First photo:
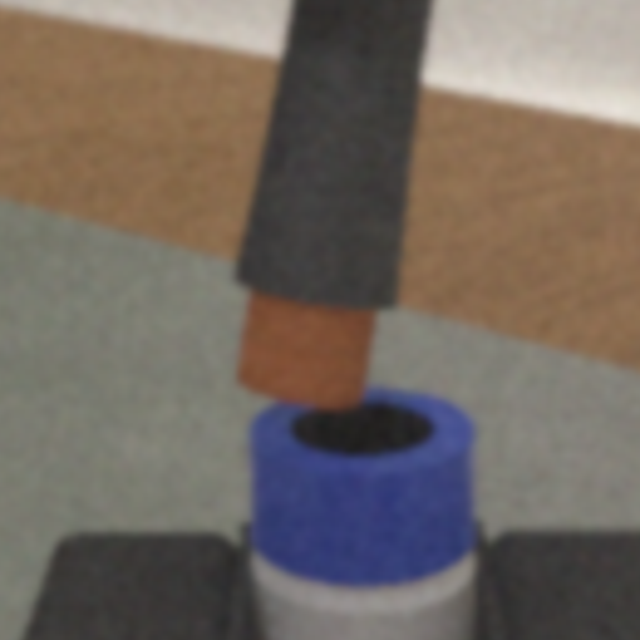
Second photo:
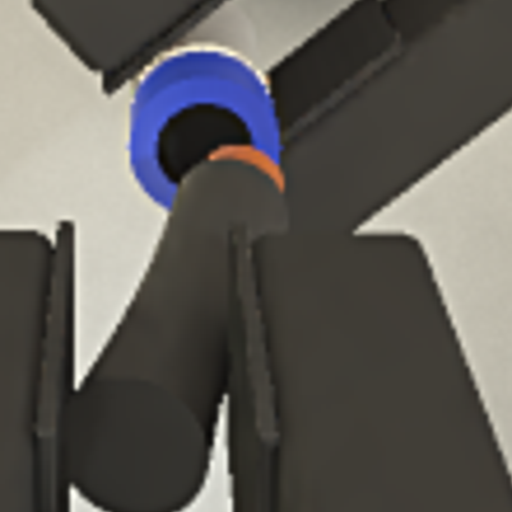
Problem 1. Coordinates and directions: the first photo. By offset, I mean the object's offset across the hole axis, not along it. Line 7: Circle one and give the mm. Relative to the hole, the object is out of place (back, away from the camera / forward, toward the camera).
Forward, toward the camera, 1 mm
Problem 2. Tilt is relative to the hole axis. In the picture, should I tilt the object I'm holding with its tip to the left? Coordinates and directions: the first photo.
No
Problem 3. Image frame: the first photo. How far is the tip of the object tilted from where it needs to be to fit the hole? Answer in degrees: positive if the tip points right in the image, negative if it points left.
-9.9°
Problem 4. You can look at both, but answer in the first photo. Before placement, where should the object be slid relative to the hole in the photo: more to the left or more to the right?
It should be slid more to the right.
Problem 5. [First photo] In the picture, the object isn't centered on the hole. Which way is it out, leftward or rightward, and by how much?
Leftward, 4 mm
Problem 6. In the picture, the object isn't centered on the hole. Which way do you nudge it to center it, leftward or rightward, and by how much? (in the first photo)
Rightward, 4 mm
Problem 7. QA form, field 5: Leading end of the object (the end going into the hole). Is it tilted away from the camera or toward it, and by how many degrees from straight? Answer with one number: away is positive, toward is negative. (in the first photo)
-9.1°
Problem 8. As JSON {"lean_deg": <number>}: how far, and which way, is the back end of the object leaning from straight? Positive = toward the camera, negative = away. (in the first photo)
{"lean_deg": -9.1}
